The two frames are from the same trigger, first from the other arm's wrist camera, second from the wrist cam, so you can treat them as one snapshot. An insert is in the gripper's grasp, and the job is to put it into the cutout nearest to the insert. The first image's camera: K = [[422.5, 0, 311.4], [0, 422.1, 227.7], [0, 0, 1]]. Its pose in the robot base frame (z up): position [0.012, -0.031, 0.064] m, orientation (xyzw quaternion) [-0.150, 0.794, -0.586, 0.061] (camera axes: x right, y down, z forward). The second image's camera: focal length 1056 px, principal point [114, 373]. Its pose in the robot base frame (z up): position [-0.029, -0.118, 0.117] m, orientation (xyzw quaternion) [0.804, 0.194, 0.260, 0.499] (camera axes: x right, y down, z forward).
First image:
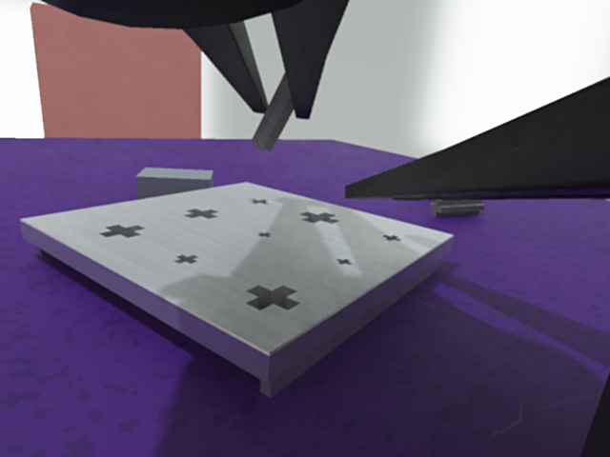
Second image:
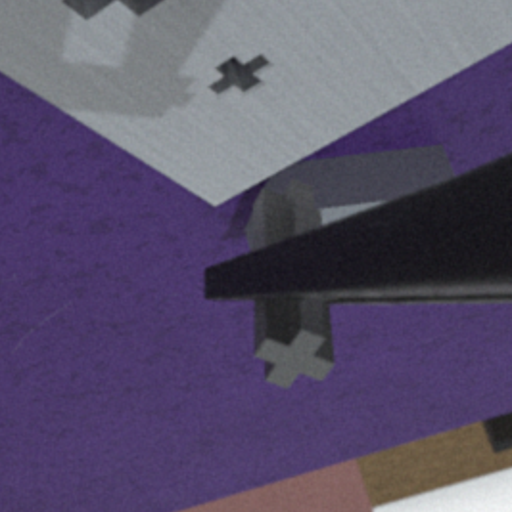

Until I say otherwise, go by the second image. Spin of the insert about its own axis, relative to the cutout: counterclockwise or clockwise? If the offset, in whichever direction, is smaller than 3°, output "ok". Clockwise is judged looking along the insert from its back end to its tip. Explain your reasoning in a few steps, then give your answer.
Across its tip, its midline runs from [258, 195] to [315, 219]
Matched to the cutout, that would run from [270, 184] to [303, 229]
So it's rolled about 31° counterclockwise
=> counterclockwise
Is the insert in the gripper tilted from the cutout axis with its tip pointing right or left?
right
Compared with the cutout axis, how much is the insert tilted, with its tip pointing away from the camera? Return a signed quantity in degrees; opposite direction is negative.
+30
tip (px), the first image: [262, 144]
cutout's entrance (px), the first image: [260, 200]
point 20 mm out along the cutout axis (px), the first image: [261, 158]
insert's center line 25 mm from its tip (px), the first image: [286, 97]
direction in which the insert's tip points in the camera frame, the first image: [-0.47, 0.69, 0.55]
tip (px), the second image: [287, 207]
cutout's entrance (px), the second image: [239, 77]
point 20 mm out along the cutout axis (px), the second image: [272, 178]
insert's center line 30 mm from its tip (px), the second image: [293, 332]
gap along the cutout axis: 26.2 mm
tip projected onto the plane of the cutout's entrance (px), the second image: [241, 73]
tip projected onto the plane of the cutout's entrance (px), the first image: [259, 201]
